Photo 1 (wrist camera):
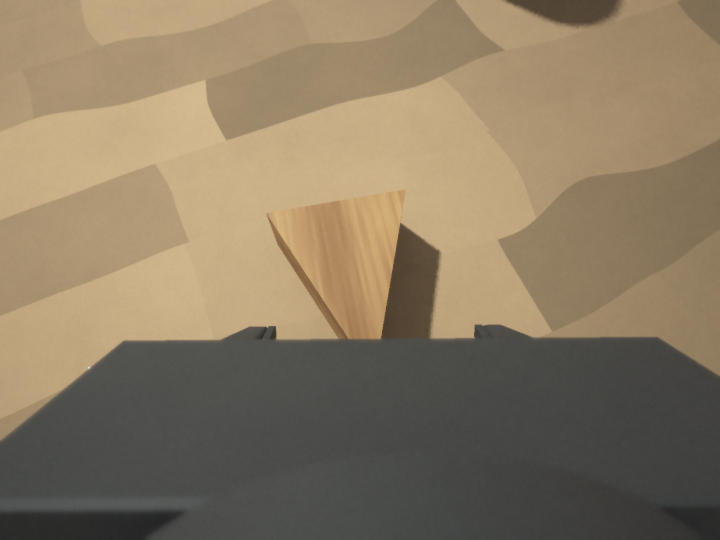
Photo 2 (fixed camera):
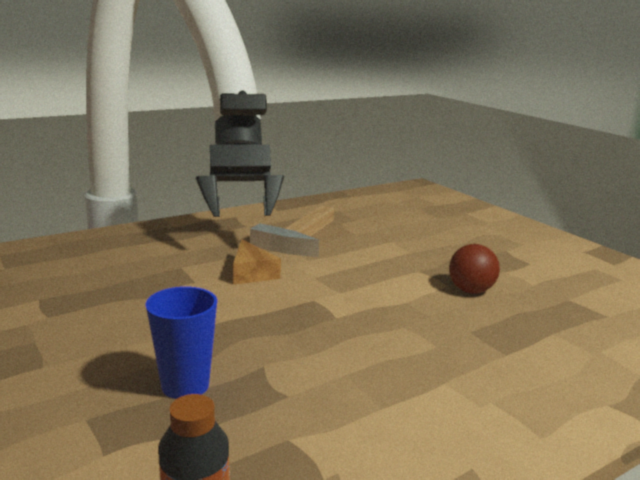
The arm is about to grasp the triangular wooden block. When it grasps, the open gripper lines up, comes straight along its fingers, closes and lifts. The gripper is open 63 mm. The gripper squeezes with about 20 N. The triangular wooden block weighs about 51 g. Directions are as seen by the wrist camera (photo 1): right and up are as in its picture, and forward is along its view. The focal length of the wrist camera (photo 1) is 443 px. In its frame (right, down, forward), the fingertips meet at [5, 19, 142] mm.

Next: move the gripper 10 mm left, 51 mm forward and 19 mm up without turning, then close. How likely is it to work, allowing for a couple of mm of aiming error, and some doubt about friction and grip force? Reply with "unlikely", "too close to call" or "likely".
too close to call

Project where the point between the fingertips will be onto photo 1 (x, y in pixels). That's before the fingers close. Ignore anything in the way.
[348, 270]

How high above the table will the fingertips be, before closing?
30 mm

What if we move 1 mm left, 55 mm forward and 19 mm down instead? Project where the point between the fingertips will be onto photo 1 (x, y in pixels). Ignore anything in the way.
[368, 356]
